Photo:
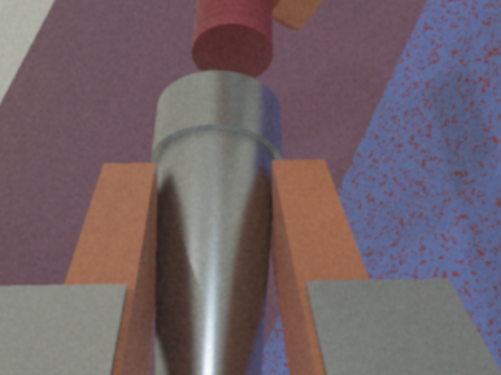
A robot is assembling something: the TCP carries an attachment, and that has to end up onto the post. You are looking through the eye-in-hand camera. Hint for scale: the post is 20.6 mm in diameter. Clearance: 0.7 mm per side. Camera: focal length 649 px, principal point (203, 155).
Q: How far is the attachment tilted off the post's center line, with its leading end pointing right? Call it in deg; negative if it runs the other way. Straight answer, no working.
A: -1
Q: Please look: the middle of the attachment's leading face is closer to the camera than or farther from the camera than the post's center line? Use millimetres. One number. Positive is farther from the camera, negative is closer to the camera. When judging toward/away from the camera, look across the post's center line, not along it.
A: 2.8
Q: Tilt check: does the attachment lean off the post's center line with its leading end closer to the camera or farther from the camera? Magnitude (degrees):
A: Closer, 1 degree
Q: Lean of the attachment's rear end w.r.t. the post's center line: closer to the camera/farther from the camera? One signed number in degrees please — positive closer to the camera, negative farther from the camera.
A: -1
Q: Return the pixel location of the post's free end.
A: (232, 54)
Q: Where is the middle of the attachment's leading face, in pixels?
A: (218, 112)
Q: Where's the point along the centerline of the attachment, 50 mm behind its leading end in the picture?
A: (210, 309)
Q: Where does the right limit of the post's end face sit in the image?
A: (272, 56)
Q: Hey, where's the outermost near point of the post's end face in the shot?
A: (234, 23)
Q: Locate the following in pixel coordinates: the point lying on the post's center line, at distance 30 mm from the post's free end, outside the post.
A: (227, 148)
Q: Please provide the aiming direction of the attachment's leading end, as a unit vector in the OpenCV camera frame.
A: [0.05, -0.81, 0.58]
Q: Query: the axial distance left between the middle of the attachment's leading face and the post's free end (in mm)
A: 17.1 mm
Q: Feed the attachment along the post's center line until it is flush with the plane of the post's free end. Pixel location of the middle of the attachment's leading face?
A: (222, 61)
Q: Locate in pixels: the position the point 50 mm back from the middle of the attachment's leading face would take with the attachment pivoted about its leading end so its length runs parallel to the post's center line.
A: (207, 307)
